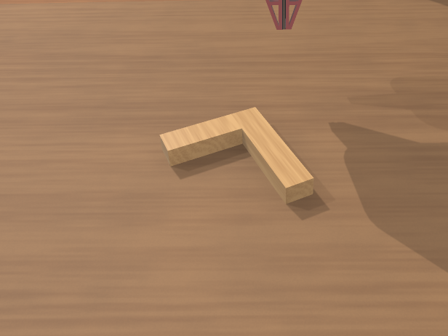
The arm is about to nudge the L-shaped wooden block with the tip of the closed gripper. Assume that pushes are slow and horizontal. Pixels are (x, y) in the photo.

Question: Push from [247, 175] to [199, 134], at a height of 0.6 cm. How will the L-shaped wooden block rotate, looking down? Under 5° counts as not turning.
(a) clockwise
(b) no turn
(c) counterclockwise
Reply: a
